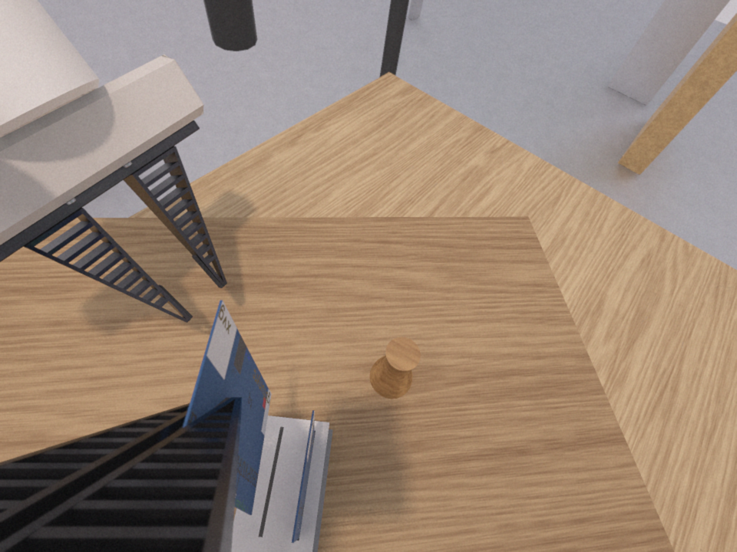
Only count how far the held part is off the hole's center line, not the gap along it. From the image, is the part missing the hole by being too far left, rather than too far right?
Yes

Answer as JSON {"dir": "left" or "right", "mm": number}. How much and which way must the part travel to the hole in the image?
{"dir": "right", "mm": 1.8}

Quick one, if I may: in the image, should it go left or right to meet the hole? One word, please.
right

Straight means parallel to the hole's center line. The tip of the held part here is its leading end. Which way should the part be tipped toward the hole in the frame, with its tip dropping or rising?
rising

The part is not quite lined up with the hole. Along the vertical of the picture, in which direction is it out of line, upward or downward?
Upward

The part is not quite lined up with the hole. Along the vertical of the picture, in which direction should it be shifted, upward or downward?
Downward

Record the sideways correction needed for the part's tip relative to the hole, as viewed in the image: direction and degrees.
Left, 7°

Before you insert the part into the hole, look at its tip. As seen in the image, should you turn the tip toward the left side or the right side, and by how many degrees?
The left side, 7 degrees

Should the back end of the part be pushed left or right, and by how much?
Right, 7°

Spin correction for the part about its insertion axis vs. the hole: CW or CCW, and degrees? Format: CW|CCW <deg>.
CW 4

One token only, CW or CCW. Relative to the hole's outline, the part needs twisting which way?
CW

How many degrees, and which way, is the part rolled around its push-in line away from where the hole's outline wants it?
4° counterclockwise.
